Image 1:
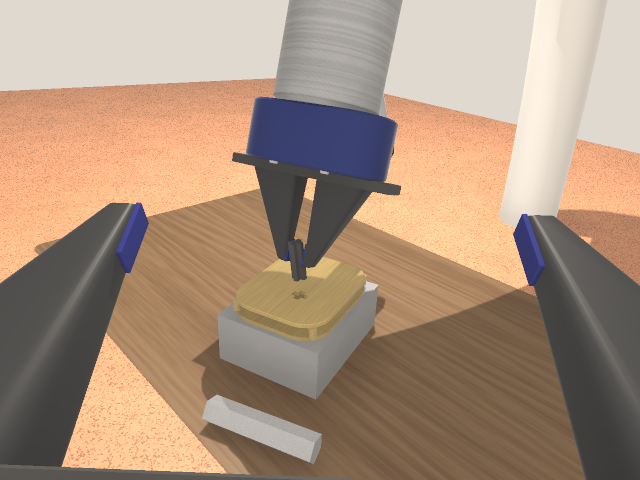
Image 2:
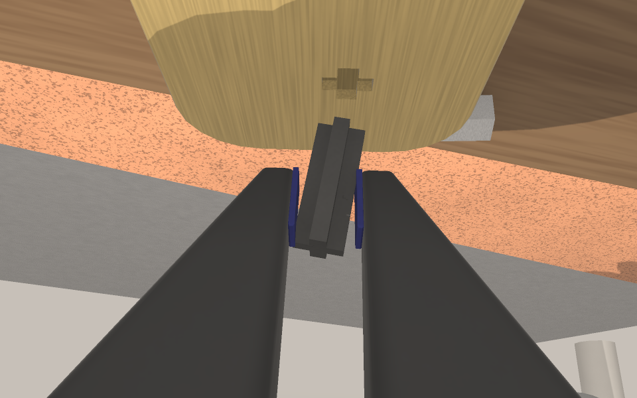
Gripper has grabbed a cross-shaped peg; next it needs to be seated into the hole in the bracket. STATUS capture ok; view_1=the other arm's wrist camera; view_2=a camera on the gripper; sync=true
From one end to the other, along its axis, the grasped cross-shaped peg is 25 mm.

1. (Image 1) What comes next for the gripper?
Swing the cross-shaped peg's back end 7° to the right and 5° nearer to the camera, pivoting on its tip. Shift the cross-shaped peg 1.4 mm nearer to the camera. Then push it straight in.
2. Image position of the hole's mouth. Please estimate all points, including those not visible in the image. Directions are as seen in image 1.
(299, 295)
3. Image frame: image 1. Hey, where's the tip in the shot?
(299, 278)
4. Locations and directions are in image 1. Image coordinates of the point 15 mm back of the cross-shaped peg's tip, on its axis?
(297, 256)
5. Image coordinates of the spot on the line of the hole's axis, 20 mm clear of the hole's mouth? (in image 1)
(300, 268)
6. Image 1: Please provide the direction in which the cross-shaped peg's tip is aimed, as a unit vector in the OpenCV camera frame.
[0.09, 0.93, 0.36]
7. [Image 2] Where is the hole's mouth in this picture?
(347, 84)
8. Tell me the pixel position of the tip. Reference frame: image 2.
(341, 130)
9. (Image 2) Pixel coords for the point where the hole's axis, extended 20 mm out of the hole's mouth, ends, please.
(345, 170)
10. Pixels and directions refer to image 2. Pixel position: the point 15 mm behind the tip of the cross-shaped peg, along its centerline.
(327, 198)
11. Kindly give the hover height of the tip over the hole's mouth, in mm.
11.8 mm
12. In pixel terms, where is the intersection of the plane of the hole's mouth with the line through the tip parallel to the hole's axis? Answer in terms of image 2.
(342, 81)
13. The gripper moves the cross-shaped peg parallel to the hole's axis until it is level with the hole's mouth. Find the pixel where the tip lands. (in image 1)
(299, 293)
